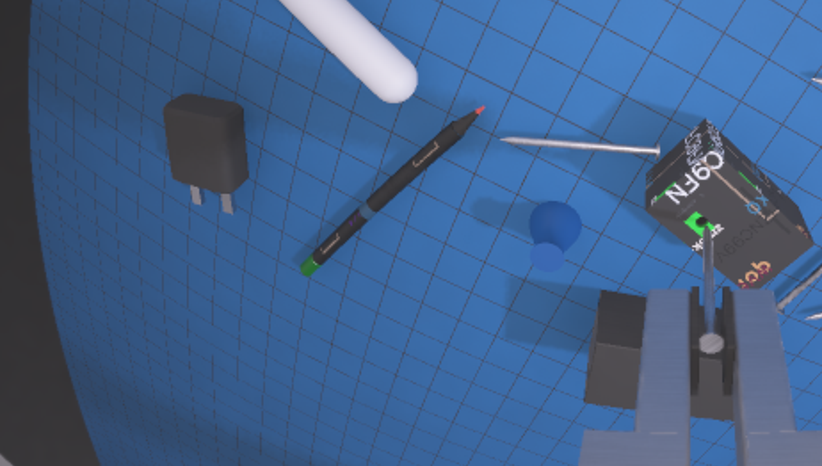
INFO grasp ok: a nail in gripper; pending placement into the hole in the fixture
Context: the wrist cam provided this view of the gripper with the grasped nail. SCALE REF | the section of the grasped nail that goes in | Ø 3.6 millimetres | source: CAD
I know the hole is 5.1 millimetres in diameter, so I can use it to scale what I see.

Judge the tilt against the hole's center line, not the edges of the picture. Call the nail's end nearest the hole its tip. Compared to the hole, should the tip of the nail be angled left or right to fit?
Left.
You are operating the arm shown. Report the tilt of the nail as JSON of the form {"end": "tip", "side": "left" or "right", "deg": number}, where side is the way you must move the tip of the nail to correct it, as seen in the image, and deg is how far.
{"end": "tip", "side": "left", "deg": 4}
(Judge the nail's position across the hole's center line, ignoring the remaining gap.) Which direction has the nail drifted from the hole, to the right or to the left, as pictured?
It has drifted to the right.
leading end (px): (706, 225)
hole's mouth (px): (701, 222)
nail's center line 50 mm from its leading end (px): (709, 306)
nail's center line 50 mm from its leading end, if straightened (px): (720, 306)
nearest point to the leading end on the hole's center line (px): (702, 225)
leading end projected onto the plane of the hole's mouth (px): (706, 222)
